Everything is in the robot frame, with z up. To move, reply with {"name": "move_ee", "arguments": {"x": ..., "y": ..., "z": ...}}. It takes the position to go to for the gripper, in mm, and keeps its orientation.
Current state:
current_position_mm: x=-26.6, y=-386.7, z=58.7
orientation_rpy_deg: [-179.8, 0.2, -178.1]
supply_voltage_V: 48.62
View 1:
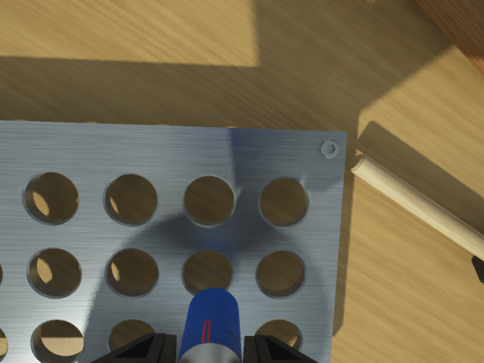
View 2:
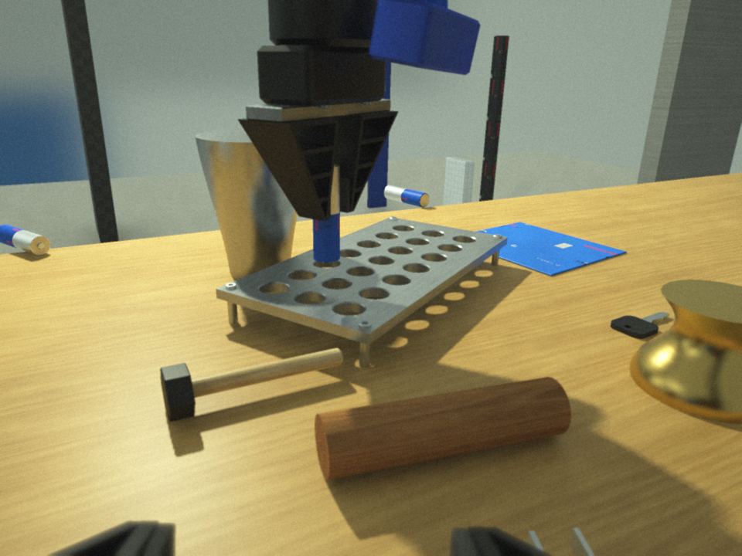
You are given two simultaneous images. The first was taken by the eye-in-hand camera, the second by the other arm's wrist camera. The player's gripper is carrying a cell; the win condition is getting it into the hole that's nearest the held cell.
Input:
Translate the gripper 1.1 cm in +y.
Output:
{"name": "move_ee", "arguments": {"x": -26.6, "y": -375.7, "z": 58.7}}
